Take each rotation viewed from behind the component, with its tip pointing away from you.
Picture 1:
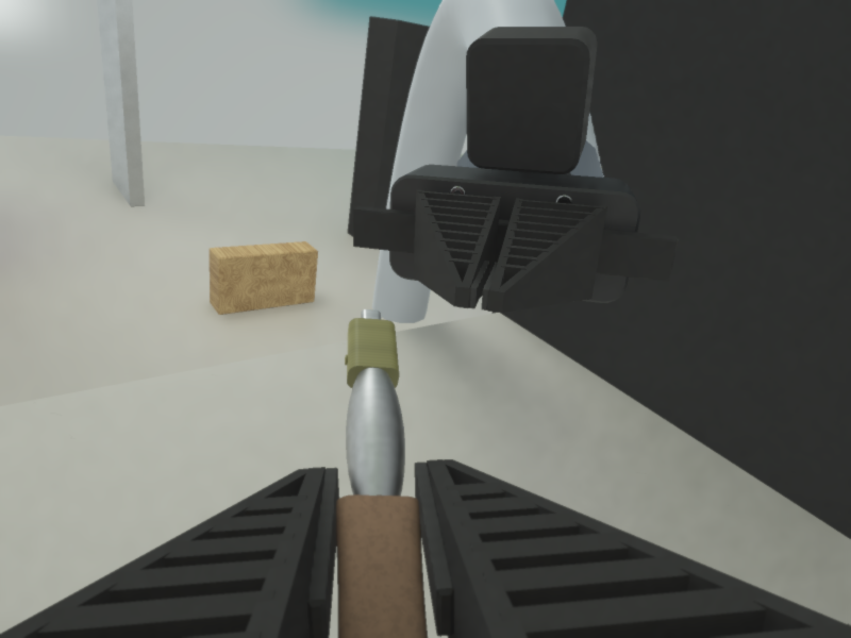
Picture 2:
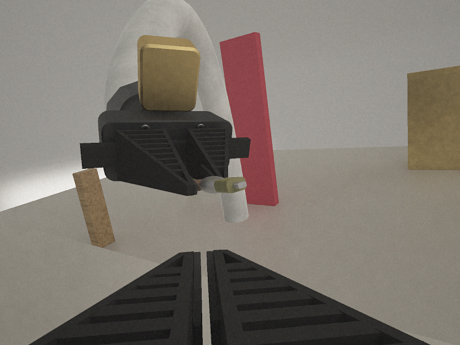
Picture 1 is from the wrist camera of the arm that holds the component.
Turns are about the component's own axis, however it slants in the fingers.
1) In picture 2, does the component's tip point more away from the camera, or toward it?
toward

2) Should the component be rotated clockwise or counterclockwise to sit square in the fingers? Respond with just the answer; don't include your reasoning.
counterclockwise
